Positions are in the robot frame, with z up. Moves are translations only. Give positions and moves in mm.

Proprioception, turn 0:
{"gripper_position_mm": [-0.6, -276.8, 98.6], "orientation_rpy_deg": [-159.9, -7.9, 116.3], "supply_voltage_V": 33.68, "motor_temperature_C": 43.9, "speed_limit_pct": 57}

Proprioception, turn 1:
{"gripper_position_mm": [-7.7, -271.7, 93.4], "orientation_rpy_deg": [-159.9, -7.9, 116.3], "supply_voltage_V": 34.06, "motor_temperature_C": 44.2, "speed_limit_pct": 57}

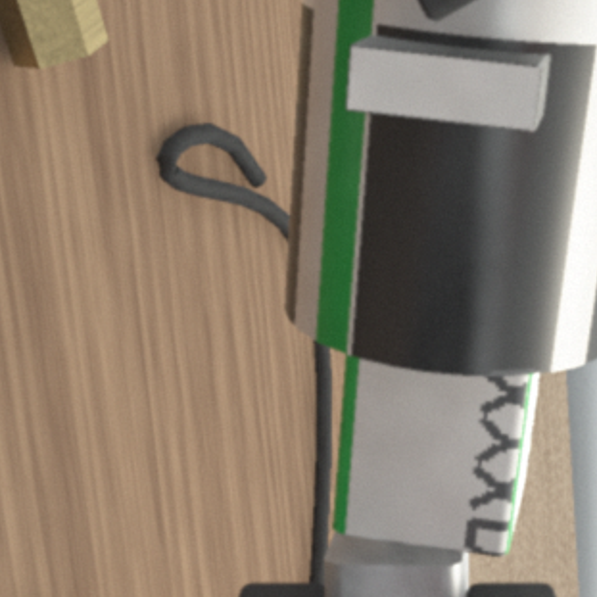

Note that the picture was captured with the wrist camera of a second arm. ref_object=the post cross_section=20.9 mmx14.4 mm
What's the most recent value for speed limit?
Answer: 57%
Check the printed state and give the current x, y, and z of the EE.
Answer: [-7.7, -271.7, 93.4]
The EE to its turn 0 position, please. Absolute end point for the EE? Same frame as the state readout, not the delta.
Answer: [-0.6, -276.8, 98.6]
